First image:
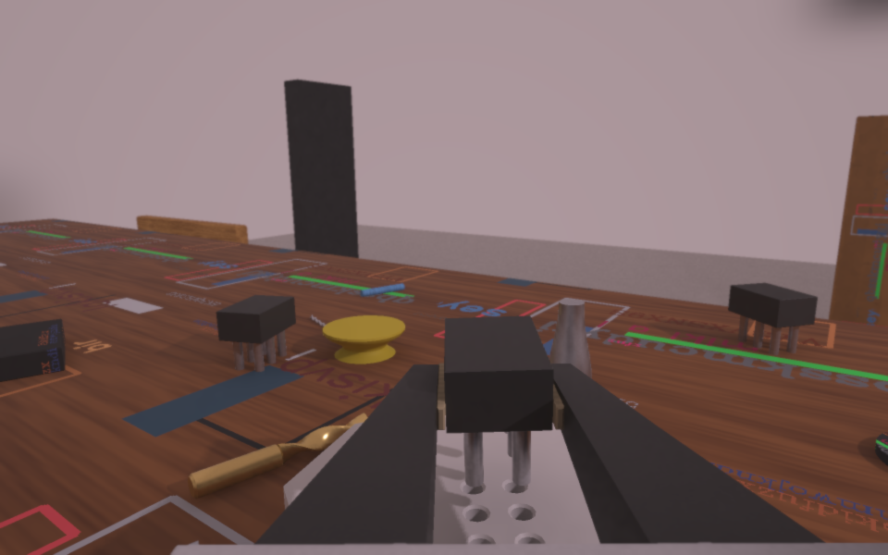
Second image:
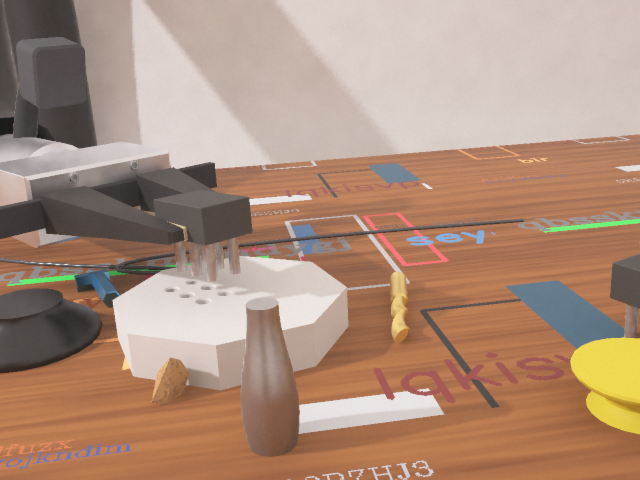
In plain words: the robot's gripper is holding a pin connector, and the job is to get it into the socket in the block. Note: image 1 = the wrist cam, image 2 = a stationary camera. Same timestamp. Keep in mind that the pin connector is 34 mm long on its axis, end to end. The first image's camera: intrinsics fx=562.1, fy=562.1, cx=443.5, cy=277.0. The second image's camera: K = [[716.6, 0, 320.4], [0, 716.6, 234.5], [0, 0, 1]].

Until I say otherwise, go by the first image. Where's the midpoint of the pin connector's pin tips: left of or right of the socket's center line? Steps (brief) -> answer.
Leading end at (494, 454), socket at (499, 512)
Gap along the axis ≈ 11.5 mm
Pushed straight in, it lands at (494, 491)
Its miss has a component of 5.3 px left
Scale that way ≈ 3.7 px/mm
Offset = 5.3 / 3.7 = 1.4 mm
Final answer: Left
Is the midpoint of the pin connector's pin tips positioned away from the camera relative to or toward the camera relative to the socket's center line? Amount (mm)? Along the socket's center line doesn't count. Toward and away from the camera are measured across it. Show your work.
The first image: leading end at (494, 454), socket at (499, 512)
The second image: leading end at (208, 271), socket at (198, 291)
Let g be the gap along the axis, d the offset away from the first image's camera, and s the offset to the right in the first image
s ≈ -1.4 mm
In the first image it looks 14.8 mm out along the axis: 0.82 g + 0.57 d = 14.8
In the second image it looks 8.1 mm out along the axis: 0.94 g - 0.31 d - 0.16 s = 8.1
Solving: g = 11.5 mm, d = 9.4 mm
Final answer: Away, 9.4 mm
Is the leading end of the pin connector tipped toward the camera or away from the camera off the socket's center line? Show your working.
If it were straight, the pin connector would be seen about 60° from end-on
It's seen about 57° from end-on
Its rear end leans 60 - 57 = 3° toward the camera, so its leading end points away from the camera
Final answer: Away
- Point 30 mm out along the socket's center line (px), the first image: (500, 406)
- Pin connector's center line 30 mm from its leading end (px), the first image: (492, 352)
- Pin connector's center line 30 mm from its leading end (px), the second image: (201, 206)
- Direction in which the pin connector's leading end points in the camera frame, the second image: [0.07, 0.97, 0.24]
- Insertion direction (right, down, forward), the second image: [0.05, 0.95, 0.29]
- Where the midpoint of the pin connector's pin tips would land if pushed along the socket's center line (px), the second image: (211, 295)
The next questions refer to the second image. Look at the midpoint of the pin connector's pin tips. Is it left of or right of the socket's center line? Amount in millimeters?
Right, 5.6 mm
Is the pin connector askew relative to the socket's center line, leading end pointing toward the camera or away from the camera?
Toward
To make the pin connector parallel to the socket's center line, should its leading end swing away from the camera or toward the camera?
Away
